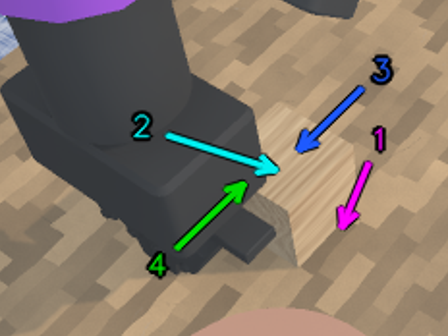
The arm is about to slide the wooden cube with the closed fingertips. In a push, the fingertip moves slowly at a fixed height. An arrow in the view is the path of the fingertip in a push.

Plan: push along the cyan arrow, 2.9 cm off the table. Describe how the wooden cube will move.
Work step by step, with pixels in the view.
The push goes from [168, 135] to [274, 169].
In the view, it goes mostly right.
The center of mass is at [287, 184]. Projected to the push's height, it's at [285, 173].
The push's line passes through the center of mass.
Pushing right, through the center of mass, slides it with almost no turn.
Answer: It slides along with almost no turn.
